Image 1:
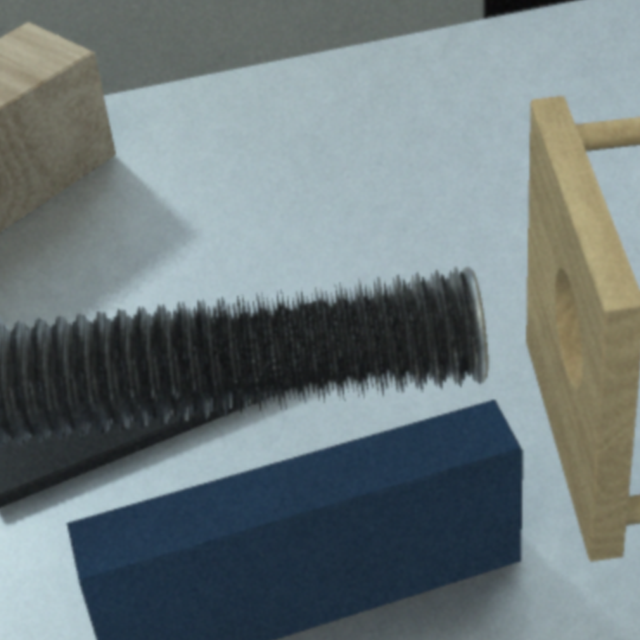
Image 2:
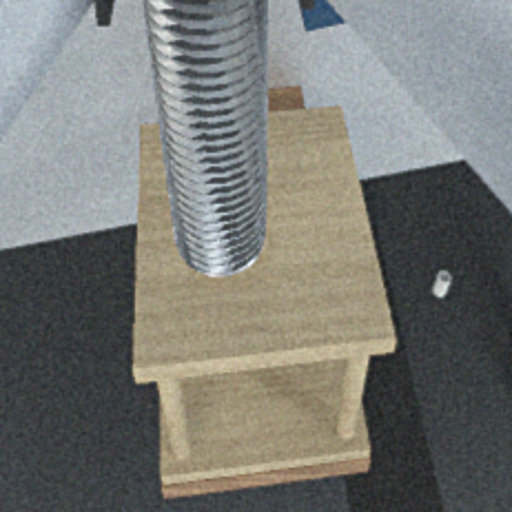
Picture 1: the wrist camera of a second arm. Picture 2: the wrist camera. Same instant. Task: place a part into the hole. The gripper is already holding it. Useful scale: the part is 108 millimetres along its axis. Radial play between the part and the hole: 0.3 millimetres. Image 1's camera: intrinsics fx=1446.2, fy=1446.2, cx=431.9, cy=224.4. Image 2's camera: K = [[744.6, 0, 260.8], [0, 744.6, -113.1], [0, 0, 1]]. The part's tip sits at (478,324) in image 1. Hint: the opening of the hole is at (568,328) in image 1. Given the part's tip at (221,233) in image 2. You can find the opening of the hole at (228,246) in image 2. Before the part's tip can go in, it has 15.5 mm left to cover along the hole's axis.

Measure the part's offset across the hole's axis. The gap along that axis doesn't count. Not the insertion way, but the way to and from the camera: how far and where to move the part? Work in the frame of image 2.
5 mm farther from the camera

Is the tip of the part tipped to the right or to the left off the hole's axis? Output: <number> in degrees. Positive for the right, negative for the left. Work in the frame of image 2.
-0.2
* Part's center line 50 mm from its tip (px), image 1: (172,362)
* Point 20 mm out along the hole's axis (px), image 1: (450,343)
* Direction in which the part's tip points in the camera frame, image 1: [0.99, -0.12, 0.09]
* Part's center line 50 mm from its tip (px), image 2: (211,82)
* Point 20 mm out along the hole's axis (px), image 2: (225,198)
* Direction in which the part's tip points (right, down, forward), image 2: [0.00, 0.80, 0.60]
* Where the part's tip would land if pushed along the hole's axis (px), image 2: (223,268)
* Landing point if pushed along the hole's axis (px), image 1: (571,312)

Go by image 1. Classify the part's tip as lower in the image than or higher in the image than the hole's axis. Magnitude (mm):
Higher, 3 mm

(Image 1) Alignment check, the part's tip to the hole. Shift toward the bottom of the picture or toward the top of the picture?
Down

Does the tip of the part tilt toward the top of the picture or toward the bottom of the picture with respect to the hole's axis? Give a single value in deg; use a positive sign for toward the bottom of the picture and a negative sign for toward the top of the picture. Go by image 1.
0.0
